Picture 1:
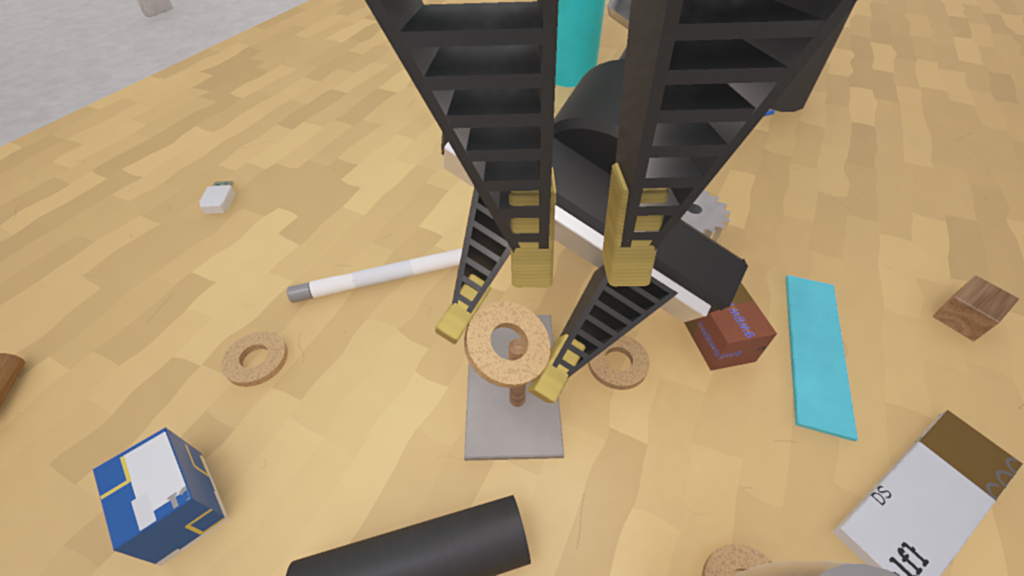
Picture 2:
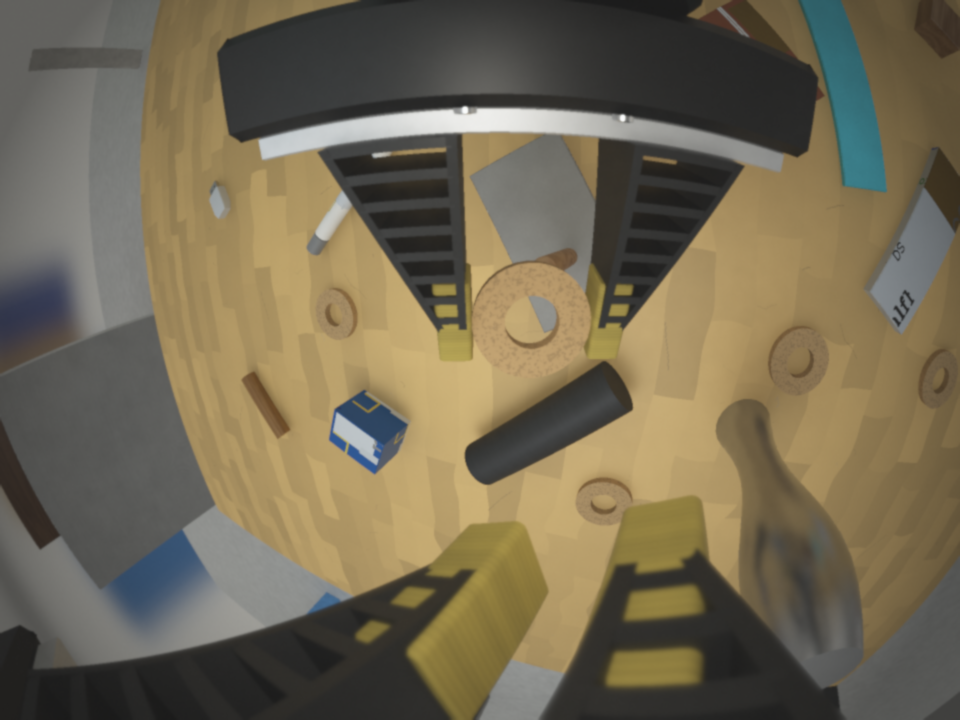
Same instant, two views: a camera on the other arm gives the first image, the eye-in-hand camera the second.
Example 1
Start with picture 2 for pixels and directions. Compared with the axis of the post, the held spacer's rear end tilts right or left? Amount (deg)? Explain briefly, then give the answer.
Leading end at (530, 318)
10 mm back along its center line: (534, 328)
If it were straight, that would be at (520, 326)
The difference has a component of 13.1 px right
At about 3.5 px/mm, that's 13.1 / 3.5 = 3.7 mm
Its rear end leans asin(3.7 / 10) = 22° that way, so its leading end points left
=> right, 22°
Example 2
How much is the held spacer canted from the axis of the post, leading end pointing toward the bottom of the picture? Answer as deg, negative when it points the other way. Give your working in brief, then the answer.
Leading end at (530, 318)
10 mm back along its center line: (534, 328)
If it were straight, that would be at (520, 326)
The difference has a component of 0.9 px toward the bottom of the picture
At about 3.47 px/mm, that's 0.9 / 3.47 = 0.3 mm
Its rear end leans asin(0.3 / 10) = 2° that way, so its leading end points toward the top of the picture
=> -2
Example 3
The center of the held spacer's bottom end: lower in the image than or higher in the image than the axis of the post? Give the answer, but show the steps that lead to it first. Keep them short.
Leading end at (530, 318), post at (542, 269)
Gap along the axis ≈ 16.6 mm
Pushed straight on, it lands at (542, 306)
Its miss has a component of 37.3 px toward the bottom of the picture
Scale that way ≈ 2.91 px/mm
Offset = 37.3 / 2.91 = 12.8 mm
=> lower
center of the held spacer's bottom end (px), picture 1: (505, 345)
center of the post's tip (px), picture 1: (517, 343)
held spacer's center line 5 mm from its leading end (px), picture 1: (509, 341)
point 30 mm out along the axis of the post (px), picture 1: (518, 302)
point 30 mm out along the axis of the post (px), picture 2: (516, 282)
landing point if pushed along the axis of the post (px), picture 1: (506, 366)
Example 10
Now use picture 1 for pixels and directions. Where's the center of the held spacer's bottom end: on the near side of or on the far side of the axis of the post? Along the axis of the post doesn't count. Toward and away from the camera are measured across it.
near side
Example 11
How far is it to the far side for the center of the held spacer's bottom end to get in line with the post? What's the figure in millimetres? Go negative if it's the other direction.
11.7
